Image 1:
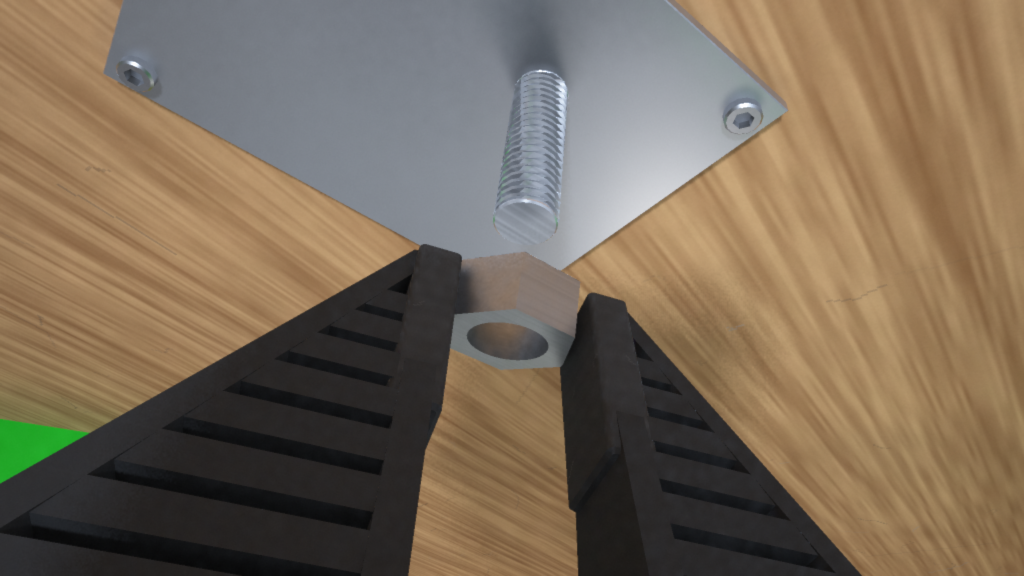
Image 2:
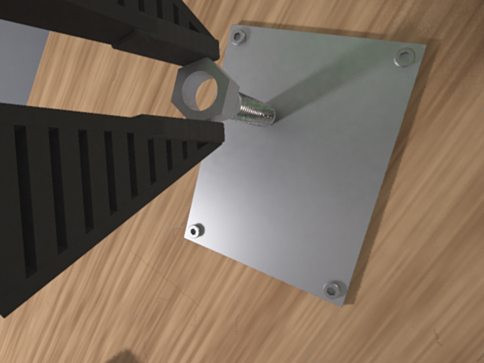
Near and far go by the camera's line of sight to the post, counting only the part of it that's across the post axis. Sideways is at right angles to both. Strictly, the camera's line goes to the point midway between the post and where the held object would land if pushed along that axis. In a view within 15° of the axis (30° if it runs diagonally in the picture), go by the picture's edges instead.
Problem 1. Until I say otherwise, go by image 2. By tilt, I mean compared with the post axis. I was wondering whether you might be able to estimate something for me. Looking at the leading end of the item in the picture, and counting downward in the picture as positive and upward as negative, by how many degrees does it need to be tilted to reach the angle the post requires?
-3°

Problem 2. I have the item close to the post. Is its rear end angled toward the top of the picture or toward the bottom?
Top

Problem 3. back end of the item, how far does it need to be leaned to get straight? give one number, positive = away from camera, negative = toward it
+7°

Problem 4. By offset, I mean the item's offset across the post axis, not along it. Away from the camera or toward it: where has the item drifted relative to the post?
Toward it
